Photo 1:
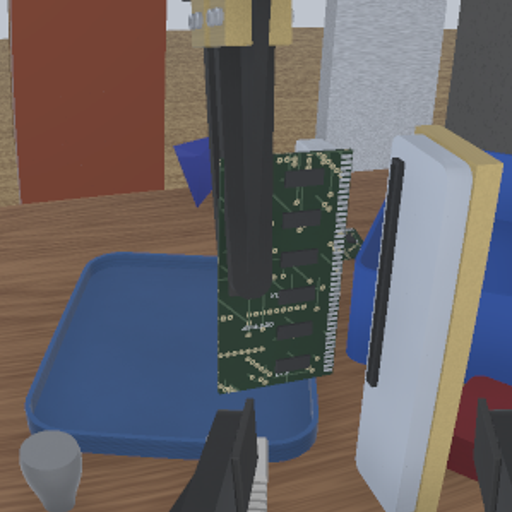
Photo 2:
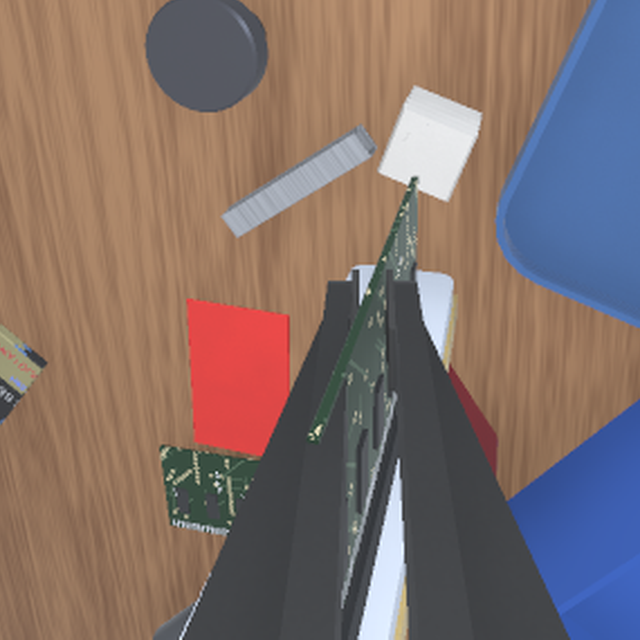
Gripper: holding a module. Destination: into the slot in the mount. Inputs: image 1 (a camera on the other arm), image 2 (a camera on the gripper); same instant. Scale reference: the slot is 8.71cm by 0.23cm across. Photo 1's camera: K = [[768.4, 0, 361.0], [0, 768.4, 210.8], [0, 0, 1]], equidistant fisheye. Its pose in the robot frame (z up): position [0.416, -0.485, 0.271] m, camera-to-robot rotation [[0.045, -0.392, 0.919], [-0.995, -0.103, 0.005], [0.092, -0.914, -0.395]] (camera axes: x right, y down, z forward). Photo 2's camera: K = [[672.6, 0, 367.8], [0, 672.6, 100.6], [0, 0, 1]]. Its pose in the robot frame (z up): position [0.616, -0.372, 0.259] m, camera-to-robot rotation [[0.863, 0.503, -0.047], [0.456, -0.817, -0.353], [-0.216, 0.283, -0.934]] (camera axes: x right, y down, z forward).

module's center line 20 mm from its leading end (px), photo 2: (379, 369)
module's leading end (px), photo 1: (341, 269)
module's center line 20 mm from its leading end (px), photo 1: (286, 276)
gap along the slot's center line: 14.9 mm
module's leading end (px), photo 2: (379, 451)
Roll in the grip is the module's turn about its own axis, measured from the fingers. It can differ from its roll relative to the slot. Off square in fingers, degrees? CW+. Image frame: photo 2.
+12°
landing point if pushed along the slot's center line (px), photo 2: (378, 507)
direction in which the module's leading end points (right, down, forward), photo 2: [0.00, 0.96, 0.29]
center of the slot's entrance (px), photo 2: (379, 483)
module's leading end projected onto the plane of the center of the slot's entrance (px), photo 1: (380, 264)
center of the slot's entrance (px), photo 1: (380, 281)
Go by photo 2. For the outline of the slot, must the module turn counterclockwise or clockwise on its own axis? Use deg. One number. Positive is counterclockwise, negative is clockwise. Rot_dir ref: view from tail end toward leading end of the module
0
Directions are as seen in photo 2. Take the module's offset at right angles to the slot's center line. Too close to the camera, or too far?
Too close.
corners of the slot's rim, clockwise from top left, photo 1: (391, 166), (395, 169), (370, 380), (367, 376)
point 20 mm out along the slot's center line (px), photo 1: (327, 288)
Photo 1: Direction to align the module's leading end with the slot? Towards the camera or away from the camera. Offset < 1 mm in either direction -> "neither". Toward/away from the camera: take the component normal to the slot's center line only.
away
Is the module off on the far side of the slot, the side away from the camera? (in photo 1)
No
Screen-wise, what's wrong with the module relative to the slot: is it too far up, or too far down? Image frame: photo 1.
It's too far up on the screen.
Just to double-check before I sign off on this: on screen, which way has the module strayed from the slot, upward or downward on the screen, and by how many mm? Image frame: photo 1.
Upward, 5.8 mm
